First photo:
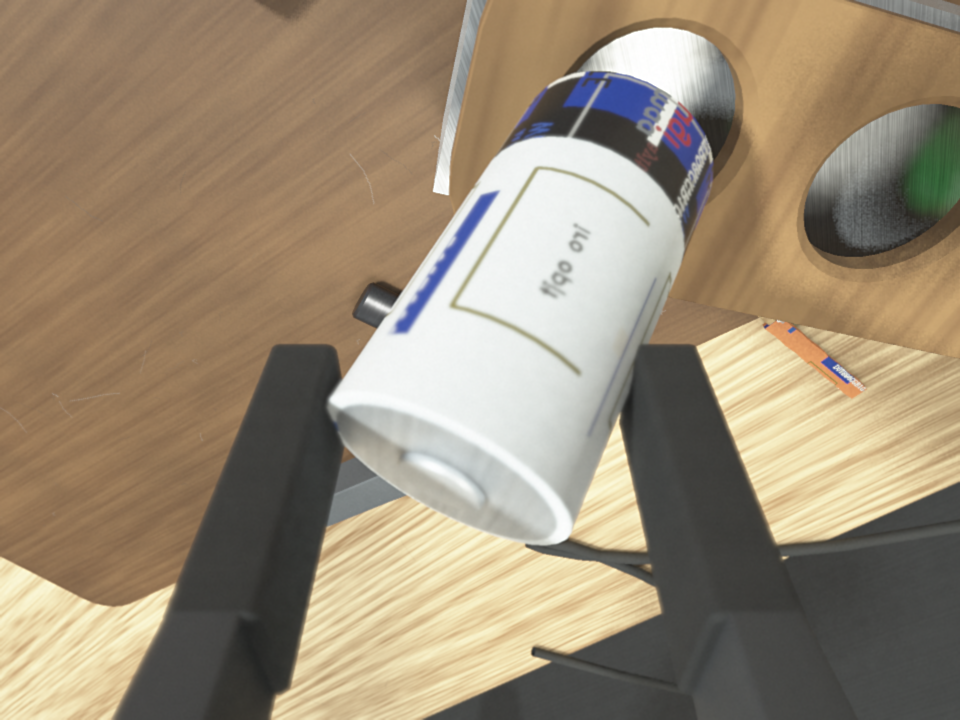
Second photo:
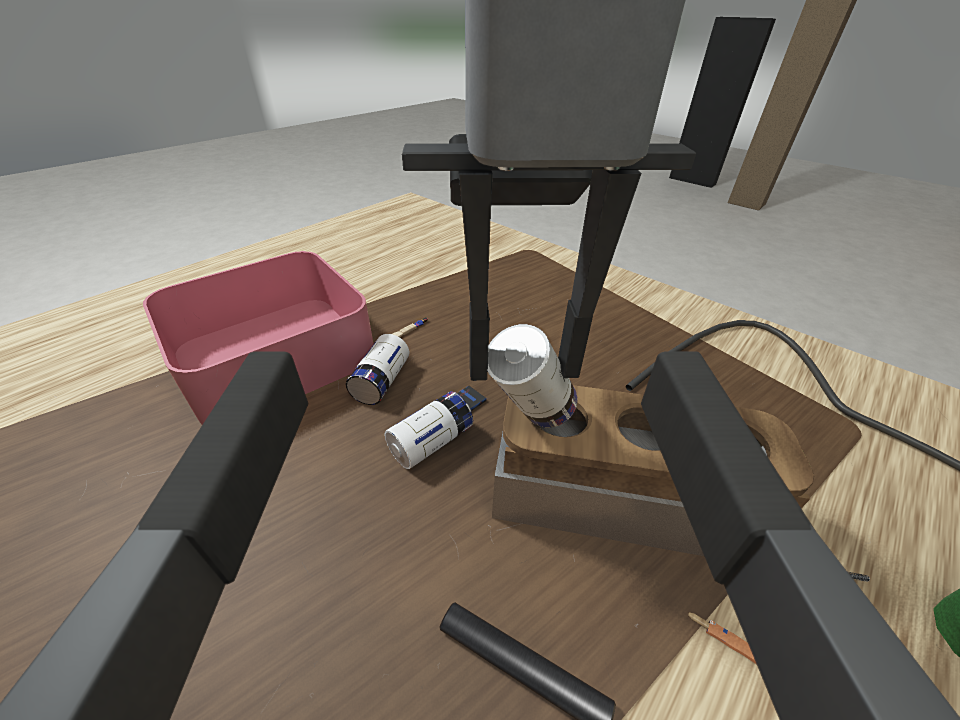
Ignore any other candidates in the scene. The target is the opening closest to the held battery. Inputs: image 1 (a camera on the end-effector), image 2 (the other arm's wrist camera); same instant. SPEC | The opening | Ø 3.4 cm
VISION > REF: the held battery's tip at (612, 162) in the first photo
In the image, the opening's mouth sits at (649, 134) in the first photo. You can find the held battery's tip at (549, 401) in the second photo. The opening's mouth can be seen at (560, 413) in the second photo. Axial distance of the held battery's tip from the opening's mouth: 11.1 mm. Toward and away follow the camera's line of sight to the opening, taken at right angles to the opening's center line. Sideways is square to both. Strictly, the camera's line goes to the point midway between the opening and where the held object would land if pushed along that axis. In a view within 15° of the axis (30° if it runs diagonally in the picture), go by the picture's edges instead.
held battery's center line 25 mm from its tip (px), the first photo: (555, 268)
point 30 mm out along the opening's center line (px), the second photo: (568, 376)
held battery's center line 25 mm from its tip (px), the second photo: (537, 384)
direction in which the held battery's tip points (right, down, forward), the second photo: [0.40, 0.46, 0.79]
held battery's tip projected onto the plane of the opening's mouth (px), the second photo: (547, 414)
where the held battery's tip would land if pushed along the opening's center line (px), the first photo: (602, 137)

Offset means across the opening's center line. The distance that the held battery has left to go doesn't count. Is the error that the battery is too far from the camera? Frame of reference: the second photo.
No

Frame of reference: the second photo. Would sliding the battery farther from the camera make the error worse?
No

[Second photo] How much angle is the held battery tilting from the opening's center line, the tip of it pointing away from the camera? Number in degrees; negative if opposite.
26

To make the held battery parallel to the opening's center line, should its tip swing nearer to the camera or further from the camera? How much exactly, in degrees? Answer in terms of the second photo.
26° nearer

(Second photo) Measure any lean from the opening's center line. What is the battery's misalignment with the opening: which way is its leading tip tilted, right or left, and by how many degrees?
Right, 18 degrees

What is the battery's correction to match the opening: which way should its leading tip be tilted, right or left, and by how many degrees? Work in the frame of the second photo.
Left, 18 degrees

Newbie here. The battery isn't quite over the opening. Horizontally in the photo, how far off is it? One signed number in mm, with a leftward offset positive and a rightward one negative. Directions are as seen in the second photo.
+7.6 mm

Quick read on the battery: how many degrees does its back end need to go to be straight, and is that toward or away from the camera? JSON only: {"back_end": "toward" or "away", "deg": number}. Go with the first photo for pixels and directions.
{"back_end": "toward", "deg": 2}

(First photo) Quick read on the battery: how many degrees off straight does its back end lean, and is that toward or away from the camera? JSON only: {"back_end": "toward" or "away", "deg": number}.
{"back_end": "away", "deg": 2}

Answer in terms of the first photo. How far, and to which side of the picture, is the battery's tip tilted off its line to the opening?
31° to the right
